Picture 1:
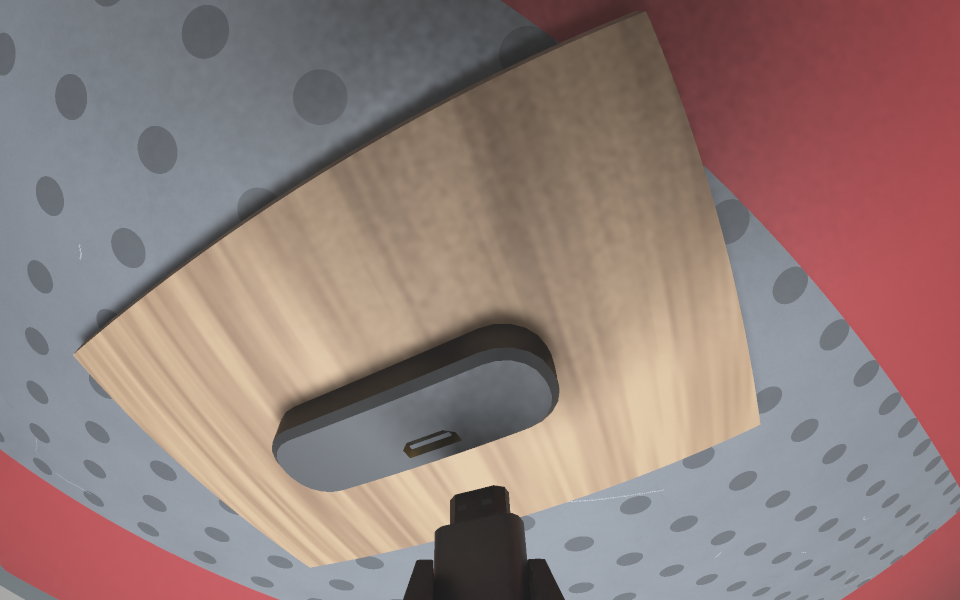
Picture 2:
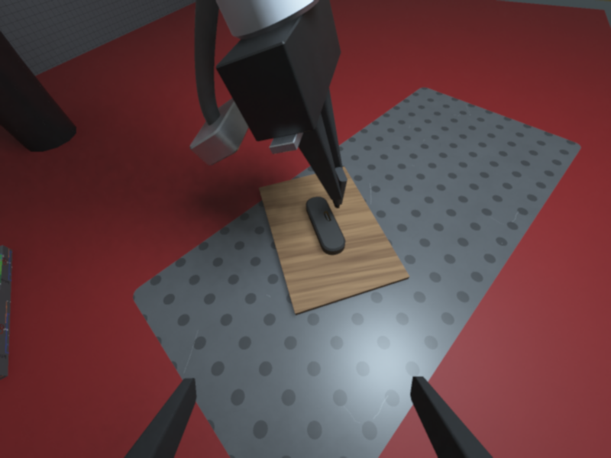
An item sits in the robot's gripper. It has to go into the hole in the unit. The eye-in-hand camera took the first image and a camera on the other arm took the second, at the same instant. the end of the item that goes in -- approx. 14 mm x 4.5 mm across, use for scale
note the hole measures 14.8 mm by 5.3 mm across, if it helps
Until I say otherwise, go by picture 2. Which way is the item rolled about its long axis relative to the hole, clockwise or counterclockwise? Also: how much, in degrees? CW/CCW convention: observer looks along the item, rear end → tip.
4 deg clockwise

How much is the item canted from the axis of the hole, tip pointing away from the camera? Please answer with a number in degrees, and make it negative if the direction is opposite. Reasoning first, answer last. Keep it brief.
Tip at [335, 203]
30 mm back along its center line: [339, 184]
If it were straight, that would be at [337, 184]
The difference has a component of 0.2 px away from the camera
At about 0.7 px/mm, that's 0.2 / 0.7 = 0.3 mm
Its rear end leans asin(0.3 / 30) = 1° that way, so its tip points towards the camera
So: -1

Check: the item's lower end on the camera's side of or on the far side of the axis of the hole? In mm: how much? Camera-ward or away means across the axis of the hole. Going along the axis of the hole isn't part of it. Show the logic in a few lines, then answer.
Picture 2: tip at [335, 203], hole at [327, 216]
Picture 1: tip at [477, 493], hole at [429, 443]
Let g be the gap along the axis, d the offset away from picture 2's camera, and s the offset to the right in picture 2
s ≈ 8.5 mm
In picture 2 it looks 14.1 mm out along the axis: 0.62 g + 0.79 d - 0.02 s = 14.1
In picture 1 it looks 11.3 mm out along the axis: 0.75 g - 0.13 d + 0.65 s = 11.3
Solving: g = 9.5 mm, d = 10.6 mm
So: 10.6 mm to the far side

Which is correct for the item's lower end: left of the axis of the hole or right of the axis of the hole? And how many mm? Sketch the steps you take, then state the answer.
Tip at [335, 203], hole at [327, 216]
Gap along the axis ≈ 9.5 mm
Pushed straight in, it lands at [335, 209]
Its miss has a component of 7.5 px right
Scale that way ≈ 0.88 px/mm
Offset = 7.5 / 0.88 = 8.5 mm
So: 8.5 mm right

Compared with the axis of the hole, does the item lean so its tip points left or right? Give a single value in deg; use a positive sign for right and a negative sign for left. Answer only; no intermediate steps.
-4
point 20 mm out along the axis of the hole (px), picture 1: [424, 511]
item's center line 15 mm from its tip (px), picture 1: [479, 549]
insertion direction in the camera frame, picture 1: [-0.01, -0.53, 0.85]
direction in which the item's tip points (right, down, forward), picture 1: [-0.03, -0.58, 0.81]
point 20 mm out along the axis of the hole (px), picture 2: [327, 204]
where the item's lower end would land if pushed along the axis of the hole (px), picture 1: [477, 463]
